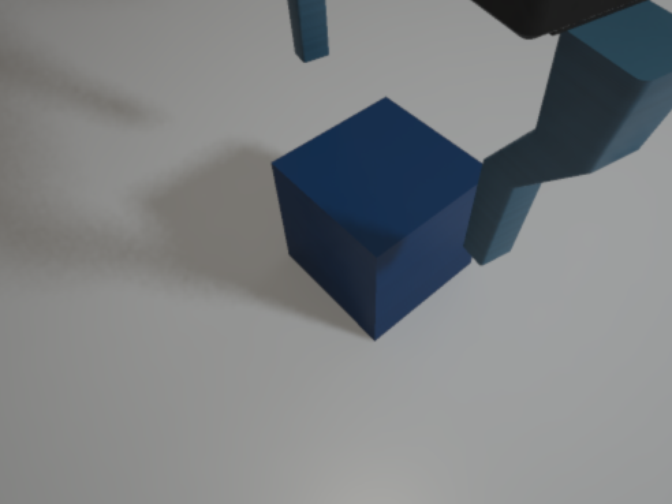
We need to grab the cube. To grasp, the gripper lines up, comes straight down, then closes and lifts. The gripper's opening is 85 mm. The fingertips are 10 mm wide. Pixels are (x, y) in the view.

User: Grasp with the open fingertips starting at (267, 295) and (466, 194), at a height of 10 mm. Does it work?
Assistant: Yes
